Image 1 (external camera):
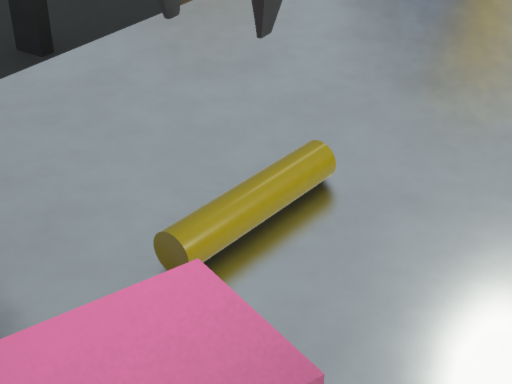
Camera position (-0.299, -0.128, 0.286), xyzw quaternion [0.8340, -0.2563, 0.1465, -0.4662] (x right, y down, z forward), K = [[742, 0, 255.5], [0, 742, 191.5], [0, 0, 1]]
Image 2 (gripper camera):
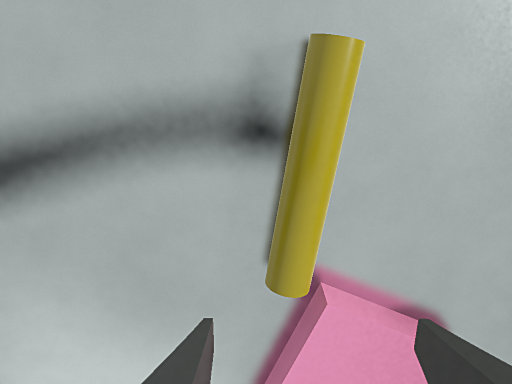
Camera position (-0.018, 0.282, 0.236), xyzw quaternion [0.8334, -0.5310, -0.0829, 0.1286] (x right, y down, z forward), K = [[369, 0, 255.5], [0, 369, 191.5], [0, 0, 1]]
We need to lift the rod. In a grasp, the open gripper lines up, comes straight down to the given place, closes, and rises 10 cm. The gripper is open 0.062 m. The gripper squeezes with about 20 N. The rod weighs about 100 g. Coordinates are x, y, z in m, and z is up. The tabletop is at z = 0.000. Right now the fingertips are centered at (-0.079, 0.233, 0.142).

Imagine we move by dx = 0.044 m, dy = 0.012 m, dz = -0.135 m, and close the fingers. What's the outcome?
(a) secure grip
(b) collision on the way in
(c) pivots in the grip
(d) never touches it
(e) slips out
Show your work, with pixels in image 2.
Open fingertips: (248, 127) and (348, 127)
Their height above the table: 0.007 m
Way in: clear.
The fingers overlap it by 0.024 m from their tips.
Width at the pads: 0.031 m
Once gripped, the pads press on it about 5° from head-on.
Weight: about 100 g
Center of mass: (309, 174), 0.028 m horizontally from the middle of where it's gripped
The pads can hold that.
Answer: a
